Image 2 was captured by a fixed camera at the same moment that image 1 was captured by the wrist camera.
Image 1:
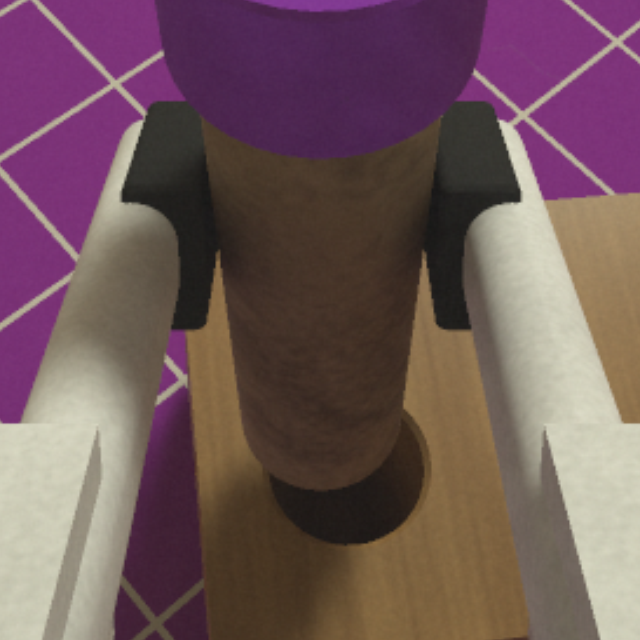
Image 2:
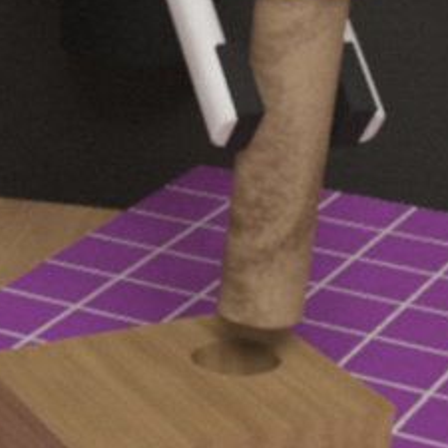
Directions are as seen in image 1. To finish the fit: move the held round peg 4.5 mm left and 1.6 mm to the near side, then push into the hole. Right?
Not yet. That move goes the wrong way. Tilt the held round peg's rear end 3° right, pivoting on its tip. Shift the held round peg 4.5 mm right and 1.6 mm to the near side. Then push it straight in.

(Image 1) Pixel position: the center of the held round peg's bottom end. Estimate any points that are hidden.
[321, 417]

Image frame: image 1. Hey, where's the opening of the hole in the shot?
[346, 464]

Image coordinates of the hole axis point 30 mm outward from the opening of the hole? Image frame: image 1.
[366, 375]

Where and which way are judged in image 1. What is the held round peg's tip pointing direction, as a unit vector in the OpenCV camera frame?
[0.00, 0.55, 0.83]

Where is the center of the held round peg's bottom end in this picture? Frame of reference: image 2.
[258, 317]

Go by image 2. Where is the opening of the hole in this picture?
[235, 355]

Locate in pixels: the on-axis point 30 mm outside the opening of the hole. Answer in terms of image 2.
[243, 239]

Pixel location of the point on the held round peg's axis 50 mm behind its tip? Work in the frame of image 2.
[286, 115]

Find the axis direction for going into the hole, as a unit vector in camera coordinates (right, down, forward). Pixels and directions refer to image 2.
[0.00, 0.90, 0.43]

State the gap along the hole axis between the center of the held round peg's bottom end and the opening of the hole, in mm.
10.5 mm

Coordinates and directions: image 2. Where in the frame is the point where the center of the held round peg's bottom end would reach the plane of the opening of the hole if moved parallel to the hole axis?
[255, 358]

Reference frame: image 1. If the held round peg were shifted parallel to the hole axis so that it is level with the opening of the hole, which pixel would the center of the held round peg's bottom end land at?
[316, 446]
